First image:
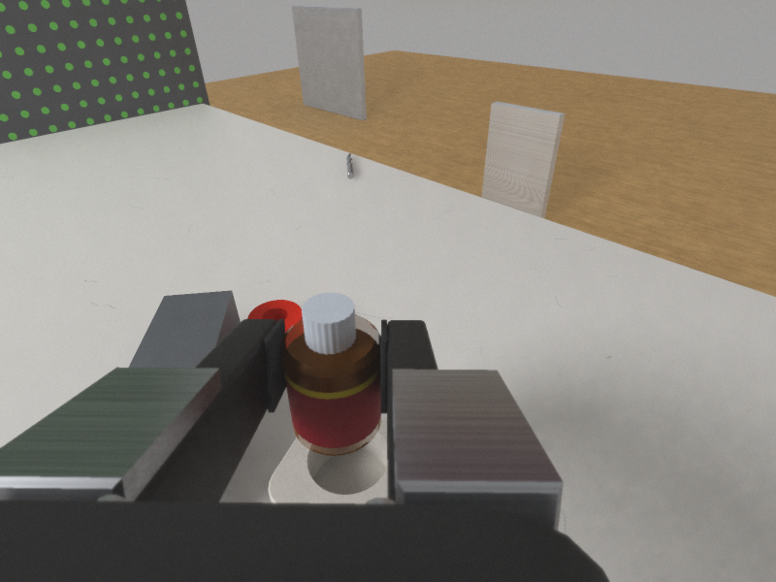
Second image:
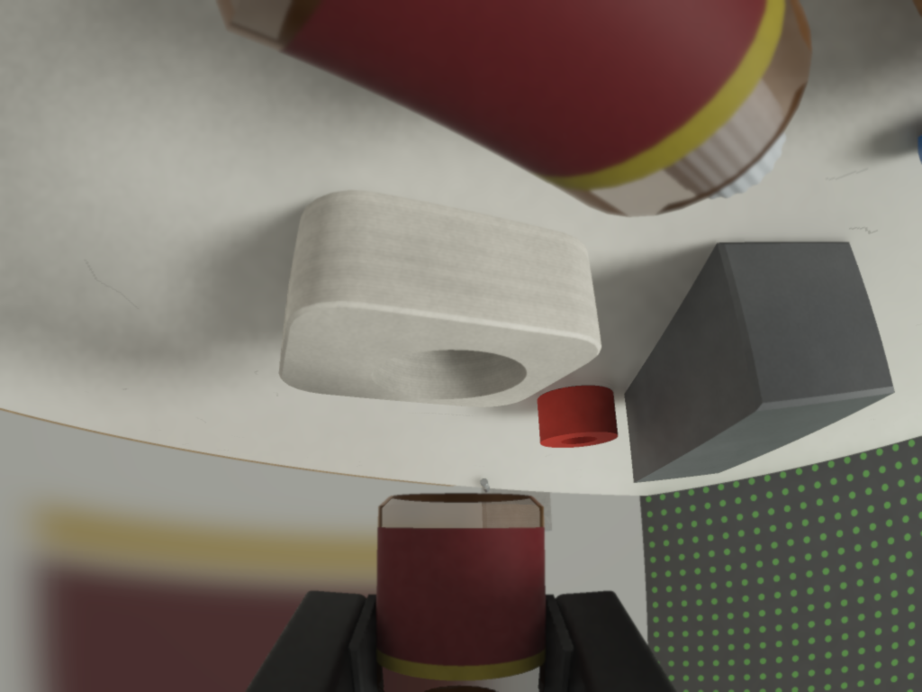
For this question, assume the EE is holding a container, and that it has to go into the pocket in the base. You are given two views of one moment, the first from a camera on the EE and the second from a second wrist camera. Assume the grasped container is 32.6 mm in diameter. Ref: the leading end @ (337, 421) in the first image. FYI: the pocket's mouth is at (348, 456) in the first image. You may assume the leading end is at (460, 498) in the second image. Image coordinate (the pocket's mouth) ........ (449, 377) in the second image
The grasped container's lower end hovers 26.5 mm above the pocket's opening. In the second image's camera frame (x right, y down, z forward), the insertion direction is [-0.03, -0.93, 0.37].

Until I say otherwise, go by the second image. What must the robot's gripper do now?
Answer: Move the container 1.8 mm left and 3.6 mm away from the camera. Then guide it straight in.
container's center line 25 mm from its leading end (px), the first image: (333, 372)
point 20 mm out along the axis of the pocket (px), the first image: (344, 424)
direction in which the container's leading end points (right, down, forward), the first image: [0.00, 0.83, 0.56]
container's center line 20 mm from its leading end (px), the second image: (460, 597)
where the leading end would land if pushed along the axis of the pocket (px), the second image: (457, 372)
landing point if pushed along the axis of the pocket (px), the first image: (343, 463)
